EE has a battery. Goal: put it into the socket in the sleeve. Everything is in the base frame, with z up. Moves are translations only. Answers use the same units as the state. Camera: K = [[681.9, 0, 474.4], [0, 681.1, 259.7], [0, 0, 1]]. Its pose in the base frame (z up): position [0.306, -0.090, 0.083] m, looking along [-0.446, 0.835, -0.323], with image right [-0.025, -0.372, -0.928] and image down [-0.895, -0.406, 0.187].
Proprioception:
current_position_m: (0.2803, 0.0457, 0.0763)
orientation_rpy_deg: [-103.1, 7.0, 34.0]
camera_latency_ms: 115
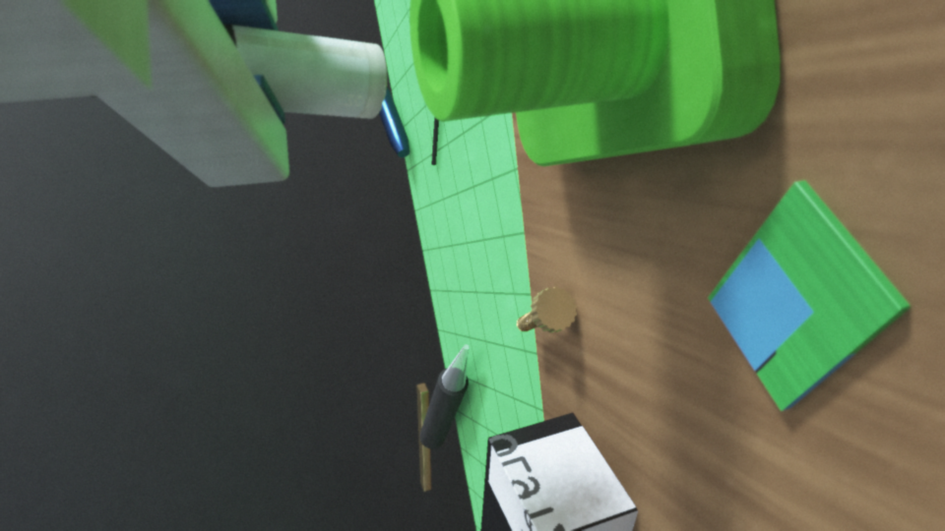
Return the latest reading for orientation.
[-103.1, 7.0, 34.0]
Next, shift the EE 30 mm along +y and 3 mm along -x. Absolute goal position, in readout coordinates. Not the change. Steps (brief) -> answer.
Now at (0.2803, 0.0457, 0.0763)
Move by (-0.0030, 0.0300, 0.0000)
x: 0.2803 - 0.0030 = 0.2773
y: 0.0457 + 0.0300 = 0.0757
z: 0.0763 + 0.0000 = 0.0763
Final answer: (0.2773, 0.0757, 0.0763)
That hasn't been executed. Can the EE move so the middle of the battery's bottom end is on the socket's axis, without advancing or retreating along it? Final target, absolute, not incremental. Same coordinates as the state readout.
(0.2913, 0.0171, 0.0763)
